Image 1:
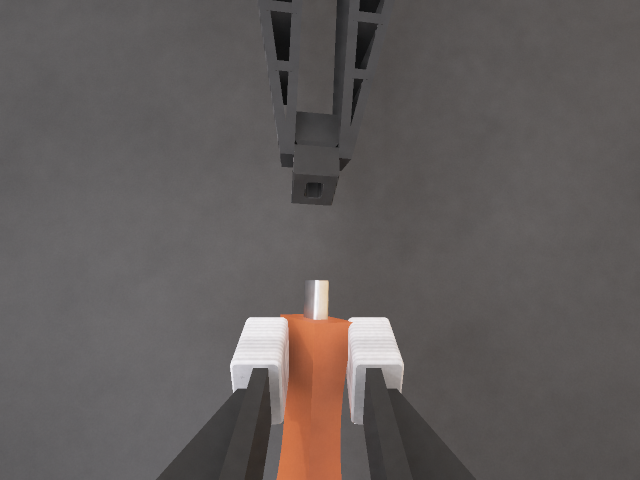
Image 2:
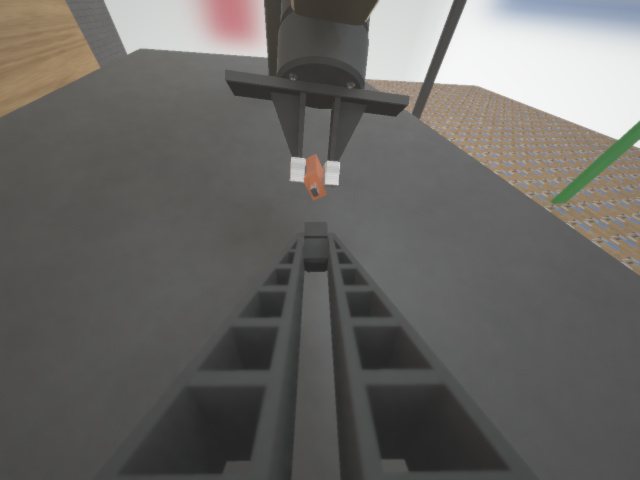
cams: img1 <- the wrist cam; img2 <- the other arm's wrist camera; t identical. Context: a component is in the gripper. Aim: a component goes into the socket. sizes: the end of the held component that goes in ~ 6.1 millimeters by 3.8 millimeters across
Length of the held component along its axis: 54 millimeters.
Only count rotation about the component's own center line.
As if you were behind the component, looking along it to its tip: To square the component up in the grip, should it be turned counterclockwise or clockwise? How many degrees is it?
Counterclockwise, 31 degrees
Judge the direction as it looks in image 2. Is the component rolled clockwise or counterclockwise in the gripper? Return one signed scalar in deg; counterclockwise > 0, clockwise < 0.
+31
